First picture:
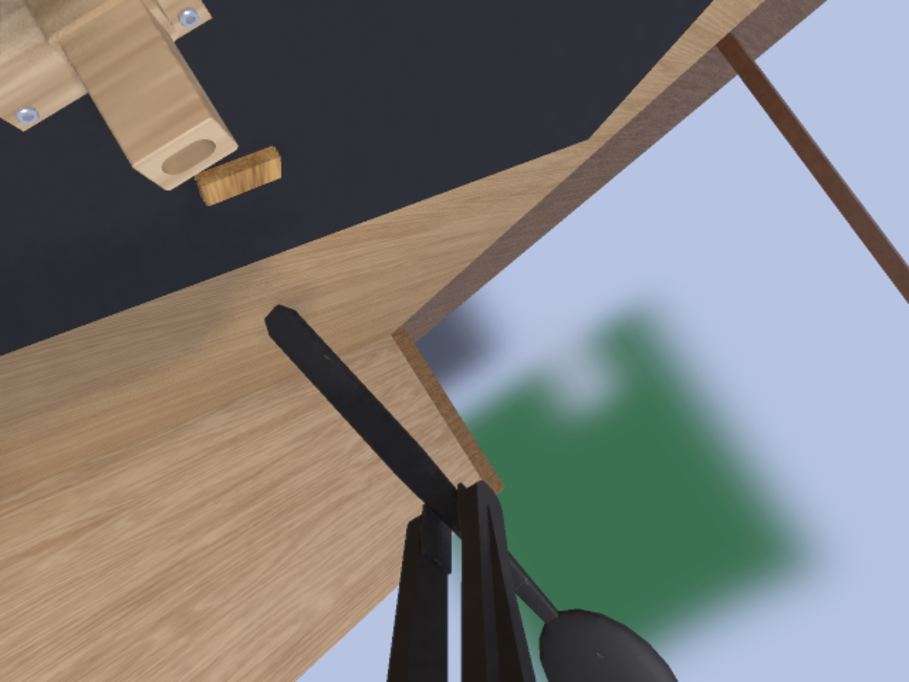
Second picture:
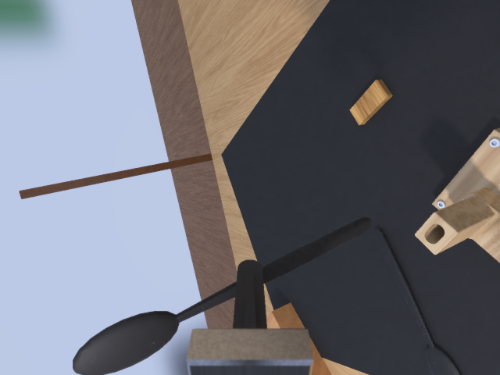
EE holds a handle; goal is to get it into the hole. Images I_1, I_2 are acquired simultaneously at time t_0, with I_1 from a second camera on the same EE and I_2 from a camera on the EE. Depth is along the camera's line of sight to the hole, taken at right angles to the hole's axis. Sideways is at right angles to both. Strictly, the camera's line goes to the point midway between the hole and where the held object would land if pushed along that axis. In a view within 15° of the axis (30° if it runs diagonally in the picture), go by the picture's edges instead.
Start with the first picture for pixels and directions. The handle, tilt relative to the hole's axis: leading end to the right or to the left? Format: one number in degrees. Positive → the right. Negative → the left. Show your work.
Leading end at (272, 312)
50 mm back along its center line: (401, 453)
If it were straight, that would be at (371, 476)
The difference has a component of 37.4 px to the right
At about 4.03 px/mm, that's 37.4 / 4.03 = 9.3 mm
Its tail end leans asin(9.3 / 50) = 11° that way, so its leading end points to the left
Final answer: -11

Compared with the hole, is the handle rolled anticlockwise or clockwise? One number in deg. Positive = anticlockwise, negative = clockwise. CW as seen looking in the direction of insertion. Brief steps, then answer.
Across its leading end, its midline runs from (265, 320) to (279, 304)
Matched to the hole, that would run from (263, 320) to (280, 304)
So it's rolled about 17° anticlockwise
Final answer: 17

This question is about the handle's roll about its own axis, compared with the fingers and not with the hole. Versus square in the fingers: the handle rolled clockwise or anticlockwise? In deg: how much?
clockwise, 1°

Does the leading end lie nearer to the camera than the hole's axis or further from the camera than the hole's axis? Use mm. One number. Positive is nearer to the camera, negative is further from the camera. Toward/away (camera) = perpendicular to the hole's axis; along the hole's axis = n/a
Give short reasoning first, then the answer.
The first picture: leading end at (272, 312), hole at (189, 157)
The second picture: leading end at (369, 222), hole at (434, 234)
Let g be the gap along the axis, d the offset away from the first picture's camera, and s the offset to the right in the first picture
s ≈ -2.2 mm
In the first picture it looks 41.3 mm out along the axis: 0.84 g + 0.55 d = 41.3
In the second picture it looks -18.7 mm across the axis (down is positive): -1.0 d + 0.08 s = -18.7
Solving: g = 37.0 mm, d = 18.5 mm
Final answer: -18.5

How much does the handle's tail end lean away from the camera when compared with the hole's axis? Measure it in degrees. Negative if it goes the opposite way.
-2
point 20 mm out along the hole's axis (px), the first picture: (230, 225)
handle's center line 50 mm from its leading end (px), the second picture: (287, 263)
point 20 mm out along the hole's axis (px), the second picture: (410, 245)
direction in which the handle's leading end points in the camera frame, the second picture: [0.89, -0.36, 0.28]
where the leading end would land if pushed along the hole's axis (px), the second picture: (415, 204)
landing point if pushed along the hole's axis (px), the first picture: (202, 197)
